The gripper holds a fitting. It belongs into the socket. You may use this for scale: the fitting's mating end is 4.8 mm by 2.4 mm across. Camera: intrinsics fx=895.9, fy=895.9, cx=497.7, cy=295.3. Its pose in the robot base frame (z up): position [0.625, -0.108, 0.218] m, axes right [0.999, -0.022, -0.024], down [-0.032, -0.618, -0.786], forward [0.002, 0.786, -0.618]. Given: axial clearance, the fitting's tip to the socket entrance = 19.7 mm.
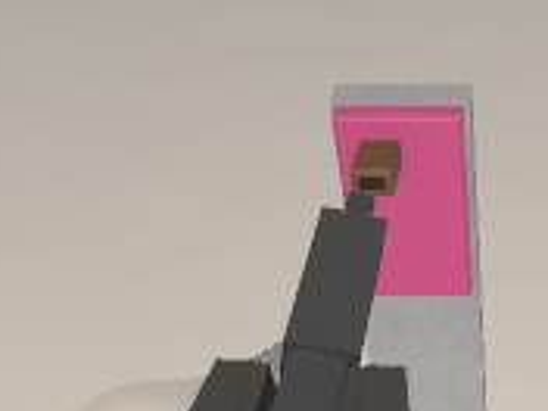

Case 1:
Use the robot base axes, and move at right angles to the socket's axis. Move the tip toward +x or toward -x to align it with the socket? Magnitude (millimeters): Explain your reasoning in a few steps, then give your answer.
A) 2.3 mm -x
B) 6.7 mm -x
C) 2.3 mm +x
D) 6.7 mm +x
Move to the right ≈ 1.1 mm, along [0.93, -0.06, -0.36]
Move further from the camera ≈ 9.3 mm, along [-0.36, 0.02, -0.93]
x: 1.1 × 0.93 + 9.3 × -0.36 = -2.3 mm
So: A

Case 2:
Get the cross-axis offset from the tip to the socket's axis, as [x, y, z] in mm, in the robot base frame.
[-2.3, 0.2, -9.0]

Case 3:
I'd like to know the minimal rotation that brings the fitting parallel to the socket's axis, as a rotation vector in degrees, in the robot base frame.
[-7, 0, 0]

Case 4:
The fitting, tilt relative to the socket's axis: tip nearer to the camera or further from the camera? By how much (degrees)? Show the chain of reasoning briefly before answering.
Tip at x=361, y=198
30 mm back along its center line: x=330, y=324
If it were straight, that would be at x=327, y=307
The difference has a component of 16.3 px further from the camera
At about 5.07 px/mm, that's 16.3 / 5.07 = 3.2 mm
Its back end leans asin(3.2 / 30) = 6° that way, so its tip points nearer to the camera
So: nearer, 6 deg

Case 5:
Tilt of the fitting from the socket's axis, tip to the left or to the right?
left

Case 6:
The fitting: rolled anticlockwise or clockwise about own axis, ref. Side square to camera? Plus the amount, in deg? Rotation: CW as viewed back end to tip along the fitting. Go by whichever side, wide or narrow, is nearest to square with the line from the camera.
Can't tell exactly from this view: somewhere between 15 deg clockwise and 21 deg anticlockwise. I'd look again from closer, or from another side.

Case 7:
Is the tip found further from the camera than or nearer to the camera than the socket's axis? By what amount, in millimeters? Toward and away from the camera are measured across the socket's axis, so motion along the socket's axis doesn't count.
nearer, 9.3 mm

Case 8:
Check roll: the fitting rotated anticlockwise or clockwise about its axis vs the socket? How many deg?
Can't tell exactly from this view: probably between 45 deg clockwise and 9 deg clockwise. A closer look or another angle would help.
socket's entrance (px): x=371, y=184
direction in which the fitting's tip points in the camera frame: [0.05, -0.70, 0.71]
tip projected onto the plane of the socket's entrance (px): x=378, y=143
